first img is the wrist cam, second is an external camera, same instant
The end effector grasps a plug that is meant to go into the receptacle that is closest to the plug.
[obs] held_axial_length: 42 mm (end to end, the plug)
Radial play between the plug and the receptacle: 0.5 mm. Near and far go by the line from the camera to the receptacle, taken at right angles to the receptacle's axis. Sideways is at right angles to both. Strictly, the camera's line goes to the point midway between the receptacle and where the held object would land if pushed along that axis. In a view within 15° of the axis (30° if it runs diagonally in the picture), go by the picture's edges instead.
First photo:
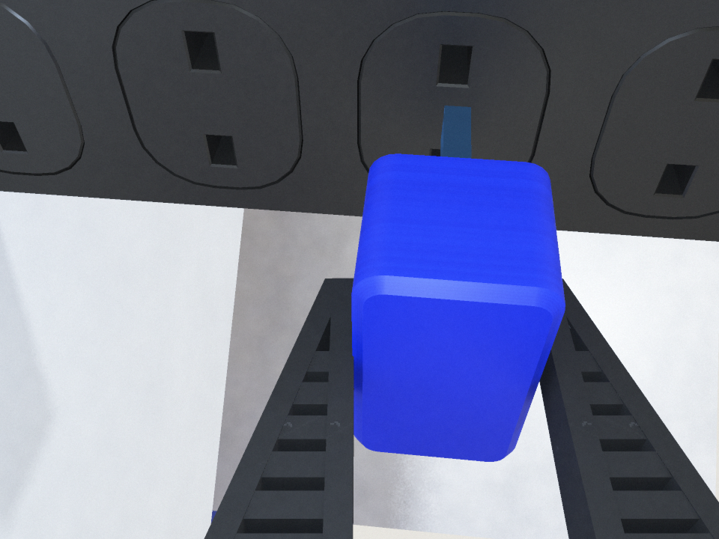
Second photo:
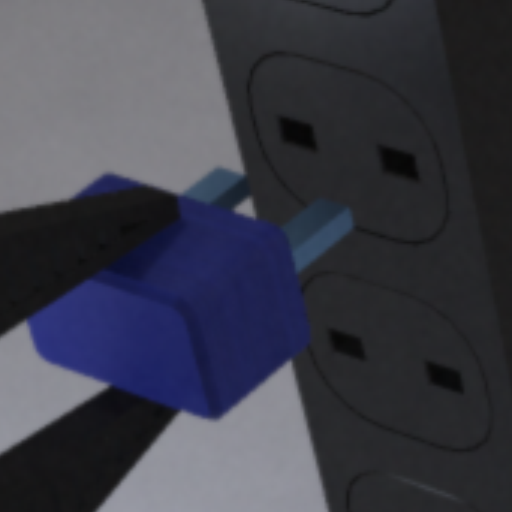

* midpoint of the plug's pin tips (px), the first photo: (448, 174)
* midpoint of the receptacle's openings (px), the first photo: (448, 119)
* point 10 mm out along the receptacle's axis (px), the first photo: (447, 154)
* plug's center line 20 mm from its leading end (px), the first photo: (446, 263)
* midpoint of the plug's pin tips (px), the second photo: (286, 194)
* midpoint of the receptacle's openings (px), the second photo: (347, 148)
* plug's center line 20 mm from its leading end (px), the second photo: (204, 259)
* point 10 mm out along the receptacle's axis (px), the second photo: (307, 179)
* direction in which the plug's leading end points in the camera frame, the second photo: [0.55, -0.53, 0.65]
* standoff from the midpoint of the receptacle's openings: 15 mm
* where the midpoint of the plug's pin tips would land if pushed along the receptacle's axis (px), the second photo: (347, 147)
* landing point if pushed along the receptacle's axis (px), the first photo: (450, 120)
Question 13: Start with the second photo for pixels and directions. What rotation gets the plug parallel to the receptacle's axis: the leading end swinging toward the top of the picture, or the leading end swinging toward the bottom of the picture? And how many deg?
0°
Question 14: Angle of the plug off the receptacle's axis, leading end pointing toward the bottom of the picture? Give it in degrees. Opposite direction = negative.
0
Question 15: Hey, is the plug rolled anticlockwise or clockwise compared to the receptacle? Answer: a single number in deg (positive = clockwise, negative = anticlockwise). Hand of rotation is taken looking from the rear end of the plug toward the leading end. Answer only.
0
